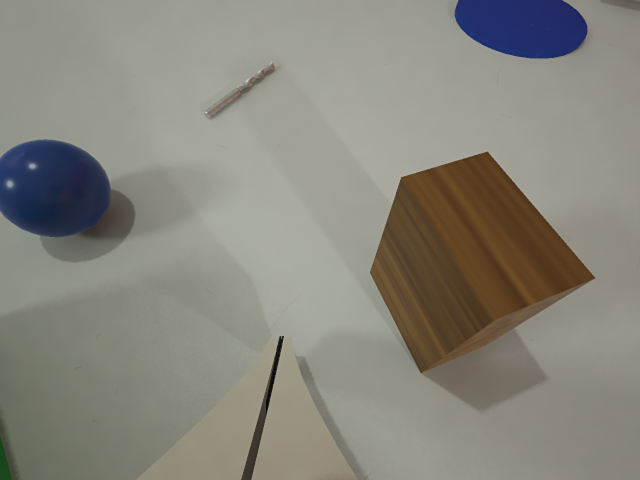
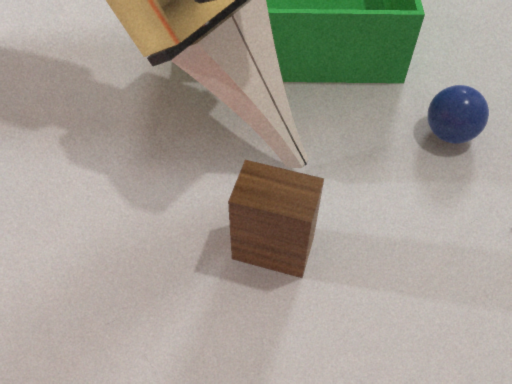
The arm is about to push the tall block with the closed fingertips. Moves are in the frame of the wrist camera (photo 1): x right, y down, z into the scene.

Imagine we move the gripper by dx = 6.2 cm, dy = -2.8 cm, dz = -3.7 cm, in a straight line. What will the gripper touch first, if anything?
The tall block
